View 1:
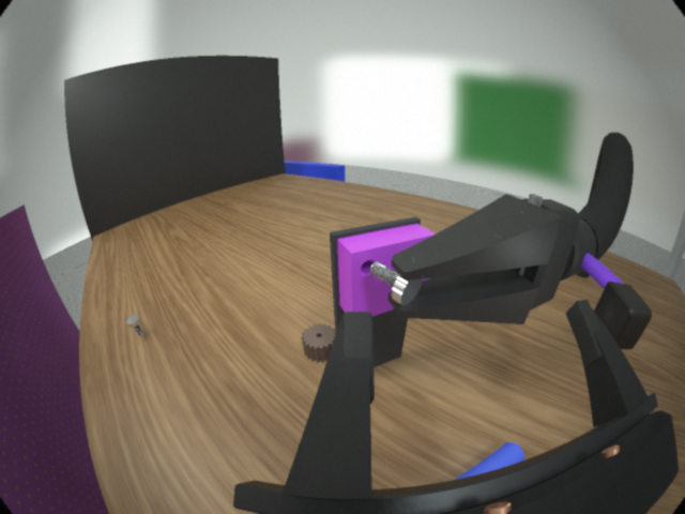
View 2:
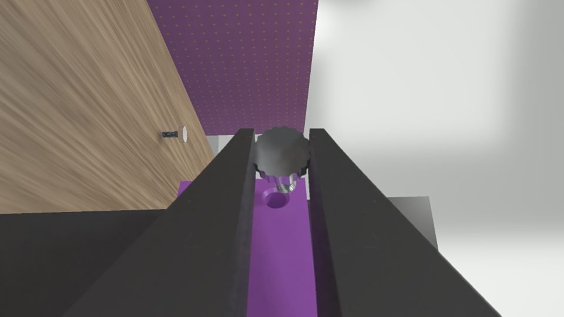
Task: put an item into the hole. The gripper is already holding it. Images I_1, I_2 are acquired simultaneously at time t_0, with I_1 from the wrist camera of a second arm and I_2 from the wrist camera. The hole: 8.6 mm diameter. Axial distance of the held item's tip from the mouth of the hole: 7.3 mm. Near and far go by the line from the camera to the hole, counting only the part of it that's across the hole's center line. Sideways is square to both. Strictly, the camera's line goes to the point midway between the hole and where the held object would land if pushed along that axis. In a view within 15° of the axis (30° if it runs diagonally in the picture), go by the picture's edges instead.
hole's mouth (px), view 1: [368, 268]
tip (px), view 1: [374, 267]
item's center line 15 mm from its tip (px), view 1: [395, 279]
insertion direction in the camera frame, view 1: [-0.39, -0.43, 0.82]
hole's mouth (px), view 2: [275, 197]
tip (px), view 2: [285, 184]
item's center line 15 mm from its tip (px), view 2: [283, 166]
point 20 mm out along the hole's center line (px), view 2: [273, 160]
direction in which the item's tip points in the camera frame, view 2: [0.07, 0.48, 0.88]
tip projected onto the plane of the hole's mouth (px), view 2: [286, 197]
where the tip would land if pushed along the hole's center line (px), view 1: [368, 262]
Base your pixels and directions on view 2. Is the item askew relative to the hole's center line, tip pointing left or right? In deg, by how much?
3° right
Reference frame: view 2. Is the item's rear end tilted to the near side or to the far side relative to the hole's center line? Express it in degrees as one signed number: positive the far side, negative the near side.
-19
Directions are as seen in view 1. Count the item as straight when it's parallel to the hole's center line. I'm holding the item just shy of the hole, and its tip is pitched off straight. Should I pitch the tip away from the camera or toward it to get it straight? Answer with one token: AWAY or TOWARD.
AWAY
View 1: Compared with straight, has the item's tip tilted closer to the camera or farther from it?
Closer to the camera.
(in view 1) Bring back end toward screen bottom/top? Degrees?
Toward screen bottom, 12°
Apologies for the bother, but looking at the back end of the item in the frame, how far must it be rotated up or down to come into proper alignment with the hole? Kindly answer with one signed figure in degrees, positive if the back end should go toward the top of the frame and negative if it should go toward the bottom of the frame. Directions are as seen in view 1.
-12°
